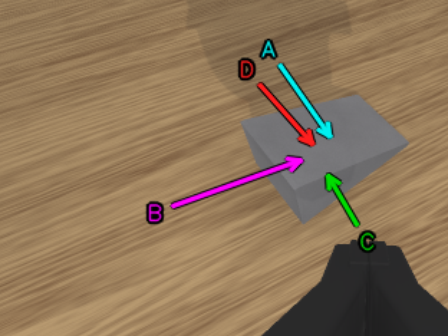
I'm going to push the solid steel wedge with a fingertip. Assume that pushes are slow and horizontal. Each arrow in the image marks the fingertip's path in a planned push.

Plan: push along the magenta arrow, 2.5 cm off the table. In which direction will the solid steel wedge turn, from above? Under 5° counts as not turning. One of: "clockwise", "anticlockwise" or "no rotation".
anticlockwise
